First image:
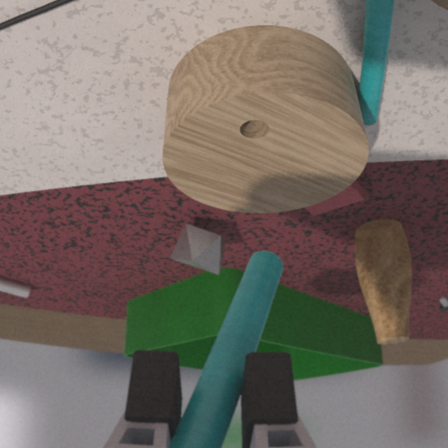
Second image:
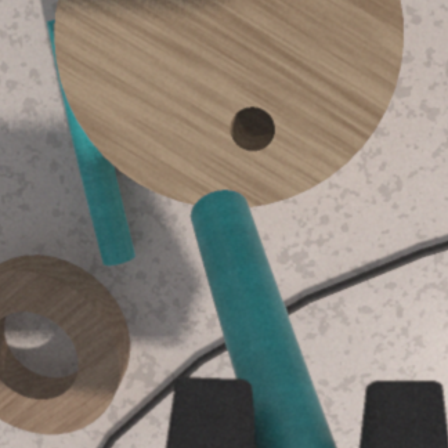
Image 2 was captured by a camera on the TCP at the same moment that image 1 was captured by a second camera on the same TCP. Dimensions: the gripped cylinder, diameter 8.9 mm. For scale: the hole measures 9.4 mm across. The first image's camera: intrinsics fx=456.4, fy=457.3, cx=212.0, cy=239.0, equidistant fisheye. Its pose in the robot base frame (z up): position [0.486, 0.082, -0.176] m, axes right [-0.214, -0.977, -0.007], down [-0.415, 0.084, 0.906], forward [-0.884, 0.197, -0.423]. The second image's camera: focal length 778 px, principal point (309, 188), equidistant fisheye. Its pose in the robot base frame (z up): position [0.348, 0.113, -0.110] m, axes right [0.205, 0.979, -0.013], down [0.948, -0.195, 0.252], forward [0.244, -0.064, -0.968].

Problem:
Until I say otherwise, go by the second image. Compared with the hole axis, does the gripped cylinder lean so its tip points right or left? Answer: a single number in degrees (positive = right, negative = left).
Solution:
-18

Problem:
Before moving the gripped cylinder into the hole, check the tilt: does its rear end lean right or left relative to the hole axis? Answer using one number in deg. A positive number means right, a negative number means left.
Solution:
18

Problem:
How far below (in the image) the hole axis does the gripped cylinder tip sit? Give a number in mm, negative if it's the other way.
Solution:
4.0

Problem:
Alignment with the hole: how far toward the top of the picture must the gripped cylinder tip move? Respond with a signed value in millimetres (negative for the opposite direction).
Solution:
4.0

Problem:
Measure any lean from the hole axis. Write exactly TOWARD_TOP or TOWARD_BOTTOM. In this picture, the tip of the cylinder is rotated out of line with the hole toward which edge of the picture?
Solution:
TOWARD_TOP

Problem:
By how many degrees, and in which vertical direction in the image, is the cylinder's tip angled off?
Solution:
27° up

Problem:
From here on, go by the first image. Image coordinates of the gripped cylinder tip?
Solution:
(266, 264)

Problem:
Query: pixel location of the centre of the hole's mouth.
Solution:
(254, 129)

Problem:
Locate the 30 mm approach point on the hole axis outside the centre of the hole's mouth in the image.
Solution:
(258, 213)

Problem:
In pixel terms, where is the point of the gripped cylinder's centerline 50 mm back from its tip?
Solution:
(202, 429)

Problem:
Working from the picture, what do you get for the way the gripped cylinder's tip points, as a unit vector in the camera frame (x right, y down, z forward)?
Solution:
[0.31, -0.56, 0.76]

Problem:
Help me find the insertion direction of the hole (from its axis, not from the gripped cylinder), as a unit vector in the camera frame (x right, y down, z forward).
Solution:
[0.01, -0.91, 0.42]

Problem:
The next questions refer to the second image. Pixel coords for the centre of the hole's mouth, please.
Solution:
(252, 129)

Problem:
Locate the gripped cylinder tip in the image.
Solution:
(219, 212)

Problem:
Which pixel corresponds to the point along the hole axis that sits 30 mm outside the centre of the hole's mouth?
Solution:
(237, 160)

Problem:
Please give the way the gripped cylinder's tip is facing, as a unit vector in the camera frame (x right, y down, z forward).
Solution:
[-0.29, -0.65, 0.70]

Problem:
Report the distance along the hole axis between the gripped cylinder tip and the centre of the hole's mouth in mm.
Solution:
47.3 mm

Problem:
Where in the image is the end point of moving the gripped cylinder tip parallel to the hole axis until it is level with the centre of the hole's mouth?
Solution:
(248, 148)

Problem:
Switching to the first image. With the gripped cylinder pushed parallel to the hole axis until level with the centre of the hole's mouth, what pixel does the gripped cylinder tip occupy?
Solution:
(258, 121)

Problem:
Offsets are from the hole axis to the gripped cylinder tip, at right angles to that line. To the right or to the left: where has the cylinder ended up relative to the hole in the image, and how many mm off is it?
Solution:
To the right, 1.4 mm
